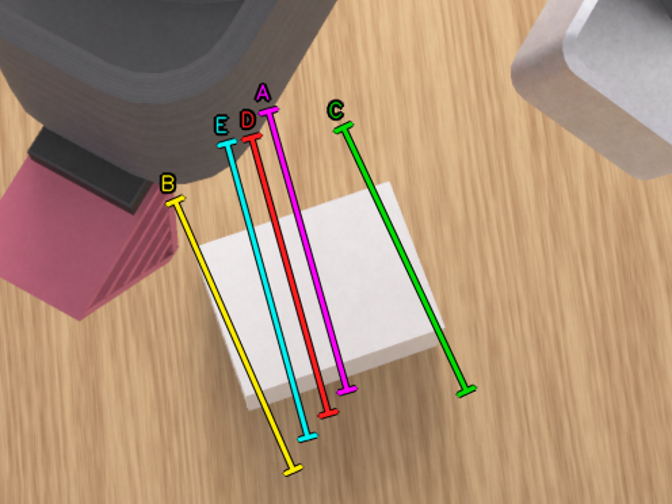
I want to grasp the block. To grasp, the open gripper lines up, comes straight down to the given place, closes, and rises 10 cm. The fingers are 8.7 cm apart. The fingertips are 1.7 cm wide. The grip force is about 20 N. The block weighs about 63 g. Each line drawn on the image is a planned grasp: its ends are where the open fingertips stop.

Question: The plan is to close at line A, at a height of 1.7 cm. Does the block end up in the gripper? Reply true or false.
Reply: true
